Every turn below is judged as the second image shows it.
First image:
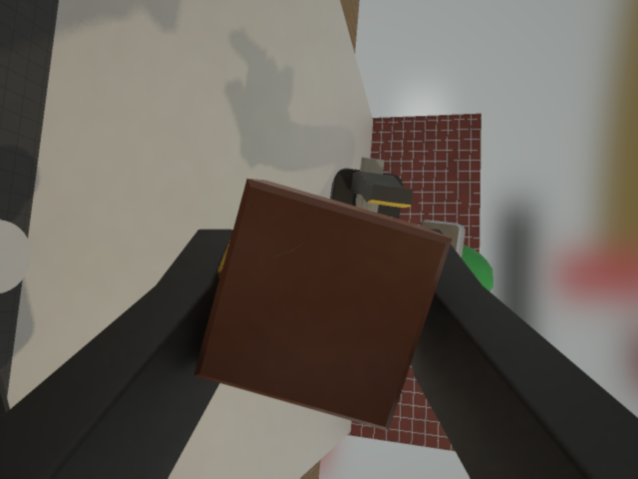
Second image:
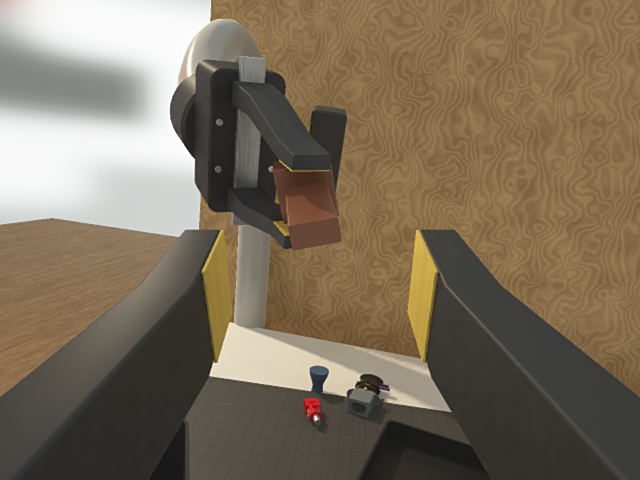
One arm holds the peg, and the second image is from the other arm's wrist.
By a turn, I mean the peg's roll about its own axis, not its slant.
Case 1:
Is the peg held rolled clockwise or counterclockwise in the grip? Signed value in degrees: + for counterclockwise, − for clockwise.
16
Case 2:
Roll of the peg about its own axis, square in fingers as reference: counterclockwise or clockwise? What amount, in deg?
16 deg counterclockwise
